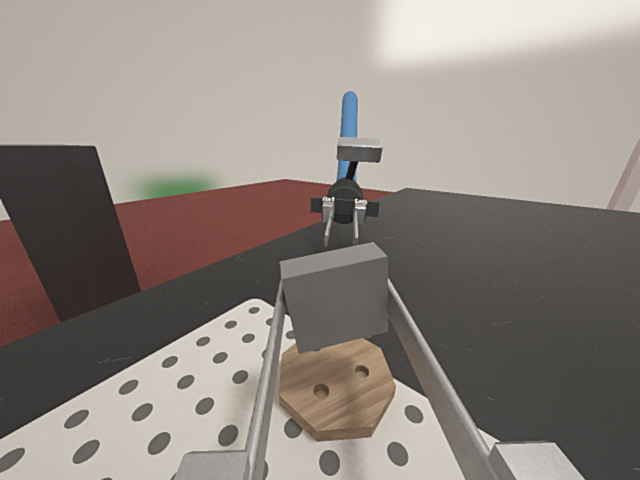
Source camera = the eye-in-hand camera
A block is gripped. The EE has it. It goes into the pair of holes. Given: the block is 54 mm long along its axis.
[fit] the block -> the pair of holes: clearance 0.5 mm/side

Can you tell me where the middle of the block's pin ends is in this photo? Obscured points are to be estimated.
(341, 339)
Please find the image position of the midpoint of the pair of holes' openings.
(342, 380)
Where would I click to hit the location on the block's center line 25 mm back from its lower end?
(337, 305)
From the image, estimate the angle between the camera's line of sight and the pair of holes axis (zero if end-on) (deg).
38
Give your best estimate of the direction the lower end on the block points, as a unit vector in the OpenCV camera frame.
[0.13, 0.90, 0.42]
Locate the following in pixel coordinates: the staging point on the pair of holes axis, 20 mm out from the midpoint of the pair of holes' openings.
(344, 356)
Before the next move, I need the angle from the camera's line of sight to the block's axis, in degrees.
42
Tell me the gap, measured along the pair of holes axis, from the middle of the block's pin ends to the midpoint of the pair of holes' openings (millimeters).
30
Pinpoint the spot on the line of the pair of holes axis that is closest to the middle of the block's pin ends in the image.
(344, 342)
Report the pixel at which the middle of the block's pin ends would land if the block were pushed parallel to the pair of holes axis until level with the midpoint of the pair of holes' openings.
(339, 377)
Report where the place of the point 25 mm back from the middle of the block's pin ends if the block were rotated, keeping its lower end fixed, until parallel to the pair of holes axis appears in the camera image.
(343, 303)
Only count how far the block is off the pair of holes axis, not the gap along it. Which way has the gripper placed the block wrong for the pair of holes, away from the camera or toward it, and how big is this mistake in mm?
Away from the camera, 2 mm.
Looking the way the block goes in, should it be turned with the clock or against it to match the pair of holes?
Against it
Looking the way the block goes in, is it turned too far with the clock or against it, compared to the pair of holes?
With it
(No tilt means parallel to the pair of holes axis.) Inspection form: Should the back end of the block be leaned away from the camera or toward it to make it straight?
The back end should be leaned 4° away from the camera.
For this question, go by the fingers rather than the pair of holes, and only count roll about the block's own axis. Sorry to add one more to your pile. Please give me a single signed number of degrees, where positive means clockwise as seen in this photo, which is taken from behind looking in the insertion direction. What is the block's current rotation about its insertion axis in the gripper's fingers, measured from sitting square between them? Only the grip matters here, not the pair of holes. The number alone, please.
-9
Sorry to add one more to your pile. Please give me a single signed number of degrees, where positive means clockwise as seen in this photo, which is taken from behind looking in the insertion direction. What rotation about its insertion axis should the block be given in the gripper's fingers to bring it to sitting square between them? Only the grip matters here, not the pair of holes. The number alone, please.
9
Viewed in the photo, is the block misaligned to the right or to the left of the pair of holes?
Left
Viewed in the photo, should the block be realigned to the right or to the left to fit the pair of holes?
Right
